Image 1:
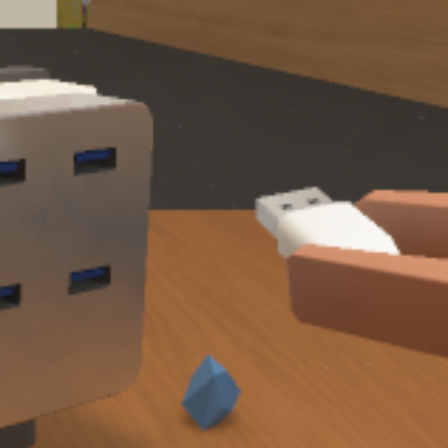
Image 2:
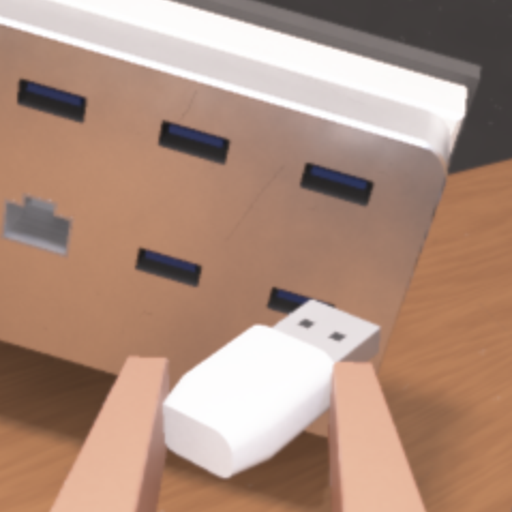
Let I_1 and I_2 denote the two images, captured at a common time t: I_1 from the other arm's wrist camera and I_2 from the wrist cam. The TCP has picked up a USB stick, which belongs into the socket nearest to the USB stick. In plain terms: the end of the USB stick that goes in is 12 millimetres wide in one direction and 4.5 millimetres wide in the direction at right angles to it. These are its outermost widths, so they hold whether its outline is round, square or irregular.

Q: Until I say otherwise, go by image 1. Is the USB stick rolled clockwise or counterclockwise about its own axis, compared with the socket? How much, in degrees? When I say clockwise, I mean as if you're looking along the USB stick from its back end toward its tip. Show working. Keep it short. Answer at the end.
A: Across its tip, its midline runs from (256, 209) to (316, 197)
Matched to the socket, that would run from (256, 202) to (315, 203)
So it's rolled about 12° counterclockwise
So: 12° counterclockwise
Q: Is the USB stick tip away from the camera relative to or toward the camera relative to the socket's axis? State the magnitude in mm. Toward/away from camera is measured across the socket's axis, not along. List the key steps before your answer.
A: Image 1: tip at (286, 203), socket at (95, 161)
Image 2: tip at (345, 325), socket at (336, 184)
Let g be the gap along the axis, d the offset away from image 1's camera, and s the offset downward in image 1
s ≈ 0.2 mm
In image 1 it looks 36.1 mm out along the axis: 0.73 g + 0.68 d = 36.1
In image 2 it looks 7.3 mm across the axis (right is positive): 0.98 d - 0.22 s = 7.3
Solving: g = 42.5 mm, d = 7.5 mm
So: 7.5 mm away
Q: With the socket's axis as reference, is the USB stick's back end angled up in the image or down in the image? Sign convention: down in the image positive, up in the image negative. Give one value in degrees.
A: +17
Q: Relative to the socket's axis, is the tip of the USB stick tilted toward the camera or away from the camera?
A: away
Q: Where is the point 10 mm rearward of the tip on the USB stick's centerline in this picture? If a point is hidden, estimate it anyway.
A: (310, 224)
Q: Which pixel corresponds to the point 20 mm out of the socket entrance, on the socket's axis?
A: (169, 177)
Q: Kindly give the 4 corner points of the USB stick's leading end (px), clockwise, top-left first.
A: (256, 198), (316, 186), (316, 208), (256, 220)
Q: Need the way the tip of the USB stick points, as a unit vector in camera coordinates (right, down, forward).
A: [-0.23, -0.37, 0.90]
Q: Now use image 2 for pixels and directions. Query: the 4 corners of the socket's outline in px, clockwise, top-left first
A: (305, 161), (375, 181), (367, 207), (298, 187)
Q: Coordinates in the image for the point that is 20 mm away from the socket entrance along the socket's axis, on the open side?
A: (321, 232)
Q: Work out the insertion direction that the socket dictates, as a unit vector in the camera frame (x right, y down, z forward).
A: [0.18, -0.55, 0.81]
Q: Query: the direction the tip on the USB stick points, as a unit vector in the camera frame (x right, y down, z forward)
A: [0.63, -0.50, 0.59]
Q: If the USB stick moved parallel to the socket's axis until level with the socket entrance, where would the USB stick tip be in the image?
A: (373, 206)
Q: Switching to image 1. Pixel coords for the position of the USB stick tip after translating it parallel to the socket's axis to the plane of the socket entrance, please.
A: (119, 167)
